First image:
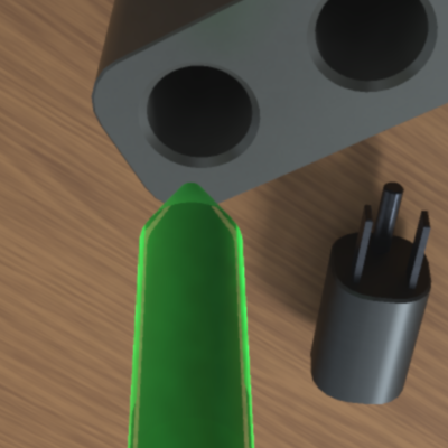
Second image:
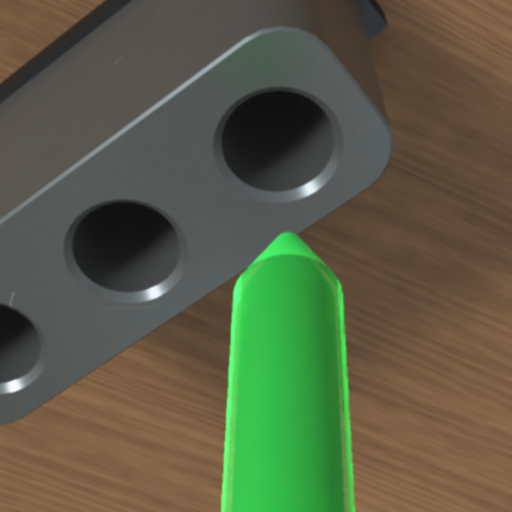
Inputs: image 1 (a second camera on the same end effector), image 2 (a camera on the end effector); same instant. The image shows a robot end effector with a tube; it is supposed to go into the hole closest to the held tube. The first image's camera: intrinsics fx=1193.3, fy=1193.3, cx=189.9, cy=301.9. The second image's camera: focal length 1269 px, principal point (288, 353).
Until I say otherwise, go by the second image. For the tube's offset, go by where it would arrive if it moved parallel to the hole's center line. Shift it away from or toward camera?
Toward
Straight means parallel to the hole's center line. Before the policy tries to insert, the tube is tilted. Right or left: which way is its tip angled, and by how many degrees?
Right, 3.4 degrees
